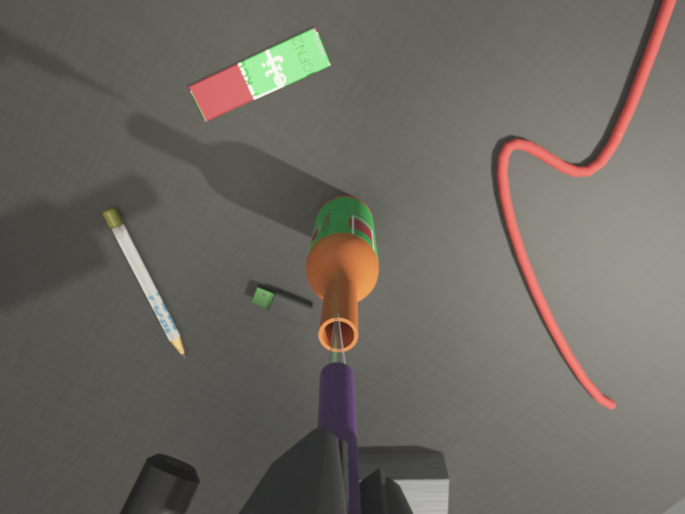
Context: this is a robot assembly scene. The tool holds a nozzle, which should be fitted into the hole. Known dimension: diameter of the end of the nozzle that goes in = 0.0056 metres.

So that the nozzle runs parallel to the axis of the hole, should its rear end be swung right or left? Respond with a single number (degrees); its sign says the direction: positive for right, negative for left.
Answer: -2
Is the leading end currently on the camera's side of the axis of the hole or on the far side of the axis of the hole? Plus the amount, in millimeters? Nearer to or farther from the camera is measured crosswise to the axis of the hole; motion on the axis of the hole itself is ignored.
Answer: Camera's side, 10.9 mm
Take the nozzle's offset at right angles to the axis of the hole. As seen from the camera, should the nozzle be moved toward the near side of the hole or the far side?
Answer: far
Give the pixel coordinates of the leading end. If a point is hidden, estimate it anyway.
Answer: [336, 313]
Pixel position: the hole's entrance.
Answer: [338, 335]
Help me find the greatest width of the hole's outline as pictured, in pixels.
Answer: 32 px
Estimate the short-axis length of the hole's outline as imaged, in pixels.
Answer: 28 px
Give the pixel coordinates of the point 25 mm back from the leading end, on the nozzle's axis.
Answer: [336, 355]
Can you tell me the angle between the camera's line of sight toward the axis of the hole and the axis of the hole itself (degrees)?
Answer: 31°
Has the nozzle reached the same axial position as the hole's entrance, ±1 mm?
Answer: No
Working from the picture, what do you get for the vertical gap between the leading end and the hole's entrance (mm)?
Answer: 4.1 mm
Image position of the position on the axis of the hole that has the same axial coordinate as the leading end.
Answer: [337, 341]
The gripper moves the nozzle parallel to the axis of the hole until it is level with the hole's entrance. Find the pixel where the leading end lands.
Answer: [337, 308]
